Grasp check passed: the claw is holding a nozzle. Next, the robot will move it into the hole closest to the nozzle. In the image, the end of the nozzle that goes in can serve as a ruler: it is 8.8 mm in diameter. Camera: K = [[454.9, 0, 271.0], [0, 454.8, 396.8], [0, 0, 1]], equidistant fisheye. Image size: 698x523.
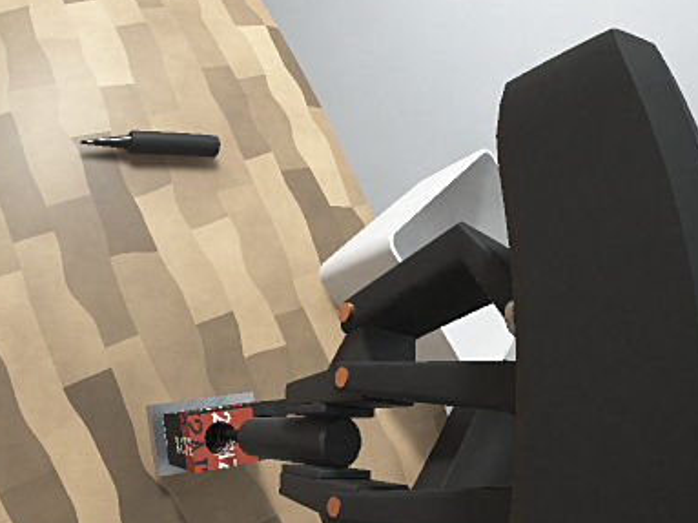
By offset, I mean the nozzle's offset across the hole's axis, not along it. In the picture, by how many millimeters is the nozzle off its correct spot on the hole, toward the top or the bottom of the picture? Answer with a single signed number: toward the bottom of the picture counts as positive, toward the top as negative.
-1.5 mm
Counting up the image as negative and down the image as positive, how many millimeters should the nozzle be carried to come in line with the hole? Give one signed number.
+1.5 mm
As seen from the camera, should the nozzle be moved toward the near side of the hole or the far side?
near
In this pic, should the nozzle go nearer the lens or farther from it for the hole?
Nearer
